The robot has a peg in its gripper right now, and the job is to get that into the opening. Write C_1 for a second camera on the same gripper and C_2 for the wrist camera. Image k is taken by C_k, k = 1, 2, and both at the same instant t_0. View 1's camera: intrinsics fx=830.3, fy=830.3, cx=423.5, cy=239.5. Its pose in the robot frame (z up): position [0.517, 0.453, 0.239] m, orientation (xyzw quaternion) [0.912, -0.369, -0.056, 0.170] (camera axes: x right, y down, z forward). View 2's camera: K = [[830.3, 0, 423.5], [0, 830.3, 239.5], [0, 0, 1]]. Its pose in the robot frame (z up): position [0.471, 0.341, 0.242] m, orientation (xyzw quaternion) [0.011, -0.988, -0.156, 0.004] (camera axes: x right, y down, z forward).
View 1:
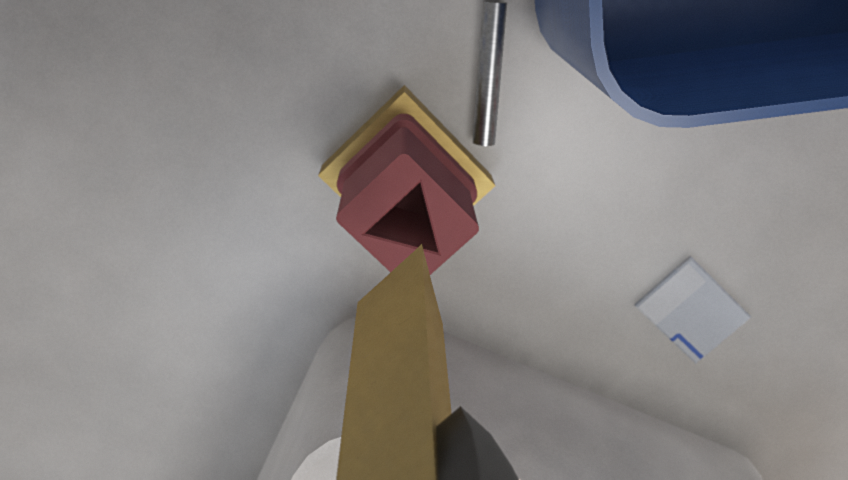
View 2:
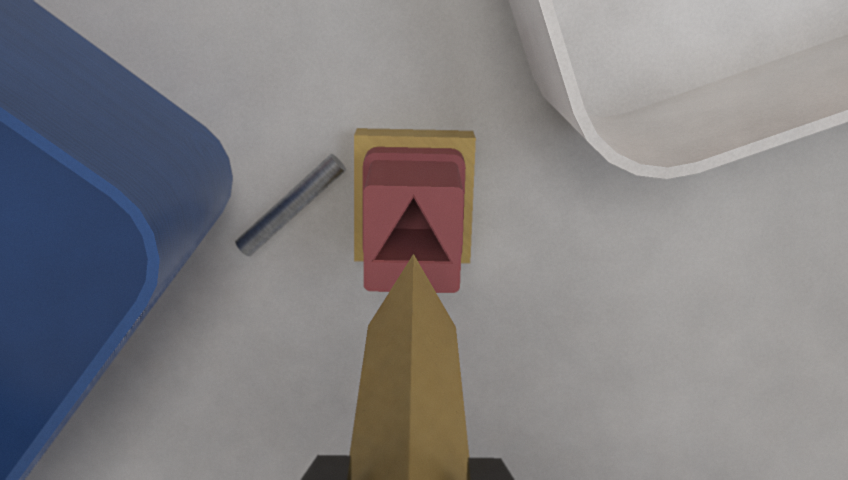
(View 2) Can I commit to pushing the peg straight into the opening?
Yes. It's lined up and straight, so guide it straight in.
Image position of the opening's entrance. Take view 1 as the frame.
[407, 223]
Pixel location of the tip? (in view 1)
[407, 290]
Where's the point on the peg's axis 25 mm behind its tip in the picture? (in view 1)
[408, 350]
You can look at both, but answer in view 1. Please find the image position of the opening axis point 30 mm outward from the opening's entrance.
[408, 271]
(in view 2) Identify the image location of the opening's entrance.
[412, 240]
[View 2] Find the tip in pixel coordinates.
[412, 302]
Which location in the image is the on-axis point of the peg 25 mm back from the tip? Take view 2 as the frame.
[411, 357]
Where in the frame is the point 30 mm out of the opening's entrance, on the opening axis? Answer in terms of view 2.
[411, 284]
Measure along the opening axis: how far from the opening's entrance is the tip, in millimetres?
39.7 mm
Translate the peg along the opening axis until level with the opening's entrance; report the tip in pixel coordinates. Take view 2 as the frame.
[413, 241]
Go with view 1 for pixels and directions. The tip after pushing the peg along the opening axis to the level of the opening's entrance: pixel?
[406, 224]
